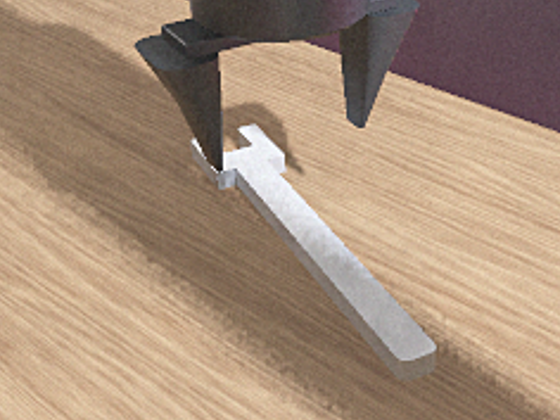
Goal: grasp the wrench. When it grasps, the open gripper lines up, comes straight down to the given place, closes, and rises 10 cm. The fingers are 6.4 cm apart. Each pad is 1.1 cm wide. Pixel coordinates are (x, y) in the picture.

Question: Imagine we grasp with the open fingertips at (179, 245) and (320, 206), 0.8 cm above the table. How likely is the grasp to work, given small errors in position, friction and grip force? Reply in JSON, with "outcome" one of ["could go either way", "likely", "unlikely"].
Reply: {"outcome": "could go either way"}
